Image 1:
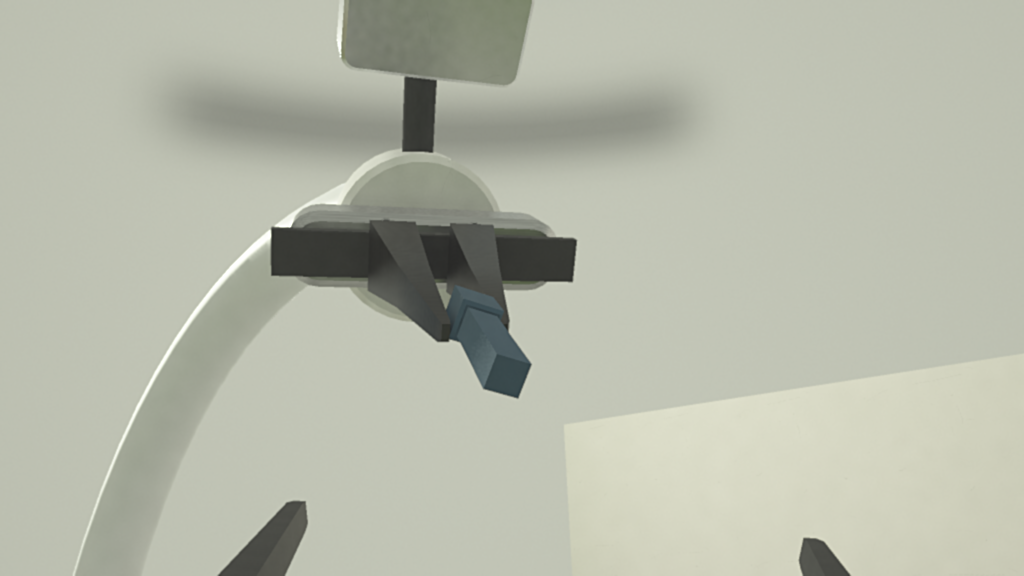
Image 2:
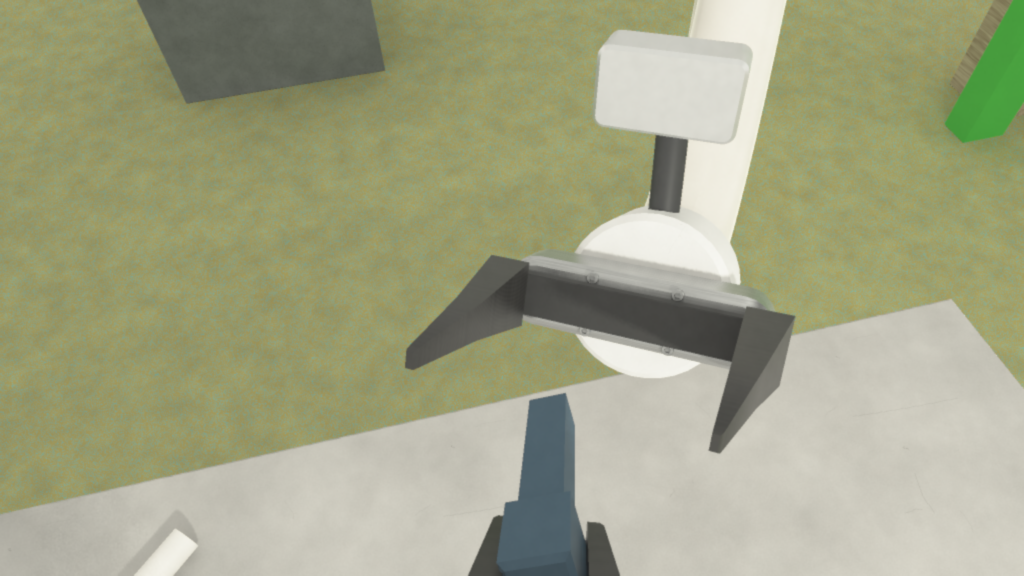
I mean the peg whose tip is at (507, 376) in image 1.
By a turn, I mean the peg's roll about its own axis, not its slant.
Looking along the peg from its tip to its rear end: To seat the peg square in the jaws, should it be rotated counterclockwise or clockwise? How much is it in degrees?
17 deg counterclockwise
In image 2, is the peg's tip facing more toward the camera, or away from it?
away
